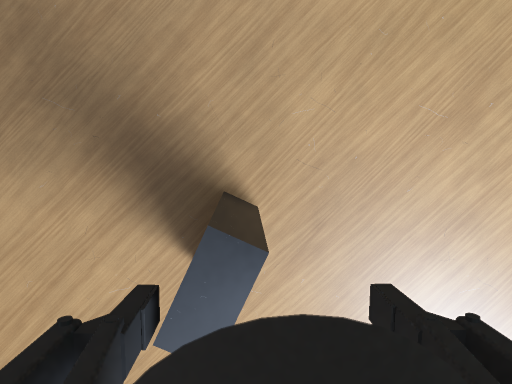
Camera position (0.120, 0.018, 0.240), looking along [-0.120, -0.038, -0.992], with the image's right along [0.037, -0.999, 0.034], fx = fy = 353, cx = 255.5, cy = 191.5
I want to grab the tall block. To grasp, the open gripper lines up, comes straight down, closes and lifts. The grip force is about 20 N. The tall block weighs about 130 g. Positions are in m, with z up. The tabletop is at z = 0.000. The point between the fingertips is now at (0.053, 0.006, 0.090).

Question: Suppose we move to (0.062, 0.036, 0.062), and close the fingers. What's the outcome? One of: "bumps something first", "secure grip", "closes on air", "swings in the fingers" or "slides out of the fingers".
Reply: secure grip
